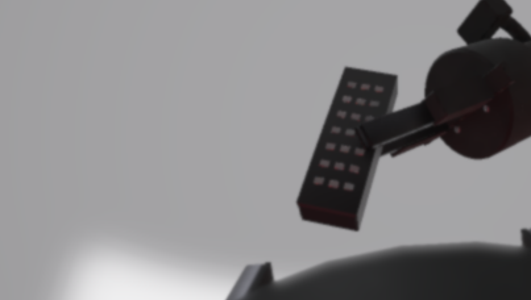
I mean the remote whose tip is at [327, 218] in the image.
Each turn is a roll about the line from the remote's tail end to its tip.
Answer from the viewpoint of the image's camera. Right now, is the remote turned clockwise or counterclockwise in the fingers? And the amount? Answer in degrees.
31 deg counterclockwise
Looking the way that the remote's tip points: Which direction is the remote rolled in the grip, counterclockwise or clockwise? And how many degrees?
31 deg clockwise
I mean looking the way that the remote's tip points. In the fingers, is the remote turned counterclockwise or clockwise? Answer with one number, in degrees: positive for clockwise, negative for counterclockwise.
31
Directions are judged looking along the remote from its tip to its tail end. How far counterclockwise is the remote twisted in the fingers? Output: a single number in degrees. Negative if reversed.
31
